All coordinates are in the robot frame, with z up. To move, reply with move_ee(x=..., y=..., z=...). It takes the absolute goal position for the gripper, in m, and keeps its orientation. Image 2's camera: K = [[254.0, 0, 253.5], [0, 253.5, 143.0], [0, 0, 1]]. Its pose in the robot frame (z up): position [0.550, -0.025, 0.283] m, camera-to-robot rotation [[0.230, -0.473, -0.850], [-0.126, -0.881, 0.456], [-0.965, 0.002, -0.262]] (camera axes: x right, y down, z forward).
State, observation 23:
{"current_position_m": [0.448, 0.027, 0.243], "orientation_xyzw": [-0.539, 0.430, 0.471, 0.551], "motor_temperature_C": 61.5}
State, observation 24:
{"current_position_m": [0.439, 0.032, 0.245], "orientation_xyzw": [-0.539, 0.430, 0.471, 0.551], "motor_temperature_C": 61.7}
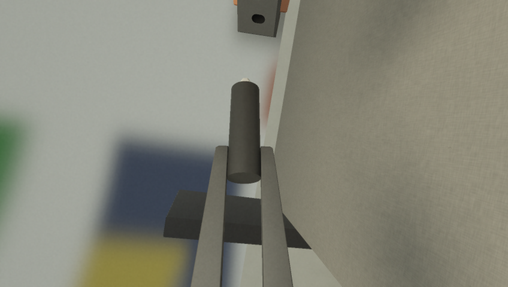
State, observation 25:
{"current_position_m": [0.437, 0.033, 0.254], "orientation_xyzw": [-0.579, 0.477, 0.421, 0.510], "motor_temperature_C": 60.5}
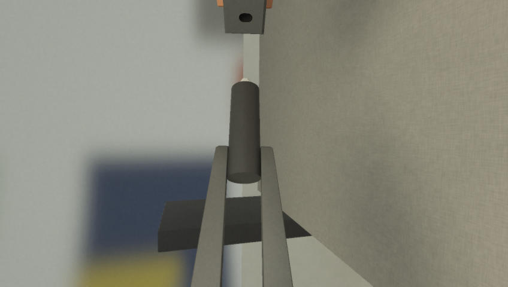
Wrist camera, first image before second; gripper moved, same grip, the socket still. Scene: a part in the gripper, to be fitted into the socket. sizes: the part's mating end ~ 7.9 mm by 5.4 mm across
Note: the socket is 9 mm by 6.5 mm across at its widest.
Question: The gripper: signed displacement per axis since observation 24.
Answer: [-0.002, 0.001, 0.009]

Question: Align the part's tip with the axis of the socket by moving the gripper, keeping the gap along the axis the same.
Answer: move_ee(x=0.445, y=0.033, z=0.256)
